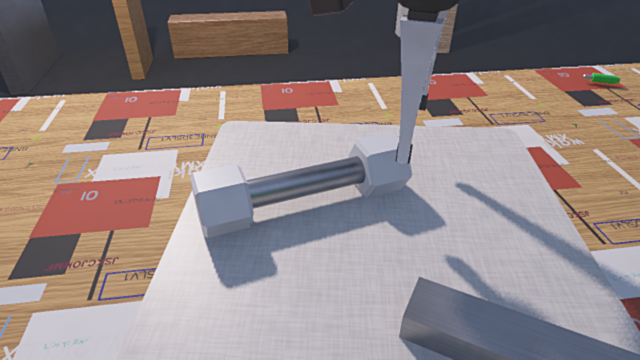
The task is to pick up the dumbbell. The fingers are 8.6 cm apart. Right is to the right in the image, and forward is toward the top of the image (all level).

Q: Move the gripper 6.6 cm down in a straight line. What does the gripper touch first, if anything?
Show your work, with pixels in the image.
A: Path of the gripper's tip: (412, 132) to (403, 192)
Height above the table: 5.1 cm to -1.5 cm
After 5.2 cm, a finger hits the table at (389, 211).
Answer: The table
